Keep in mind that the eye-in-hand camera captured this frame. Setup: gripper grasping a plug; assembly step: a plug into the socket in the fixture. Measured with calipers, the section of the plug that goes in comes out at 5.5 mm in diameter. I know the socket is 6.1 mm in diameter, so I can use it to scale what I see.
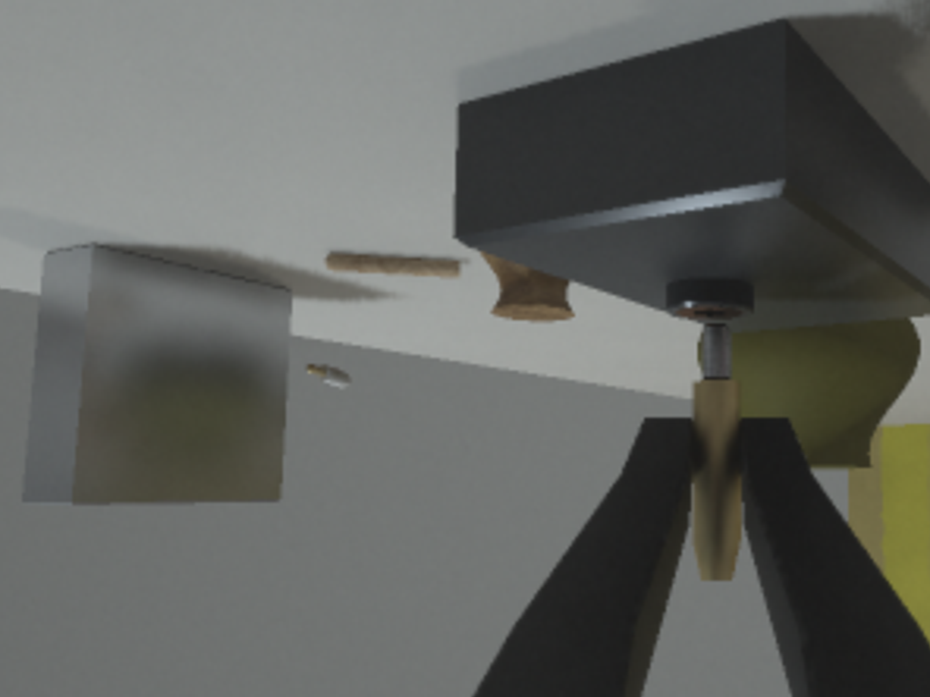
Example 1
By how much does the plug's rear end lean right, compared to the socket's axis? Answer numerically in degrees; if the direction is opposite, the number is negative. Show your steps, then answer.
Tip at (716, 324)
30 mm back along its center line: (716, 486)
If it were straight, that would be at (716, 486)
The difference has a component of 0.5 px right
At about 5.46 px/mm, that's 0.5 / 5.46 = 0.1 mm
Its rear end leans asin(0.1 / 30) = 0° that way
Final answer: 0
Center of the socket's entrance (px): (709, 312)
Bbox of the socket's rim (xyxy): [692, 309, 726, 316]
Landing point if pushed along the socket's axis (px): (716, 319)
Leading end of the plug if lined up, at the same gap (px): (709, 318)
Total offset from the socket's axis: 6.3 mm
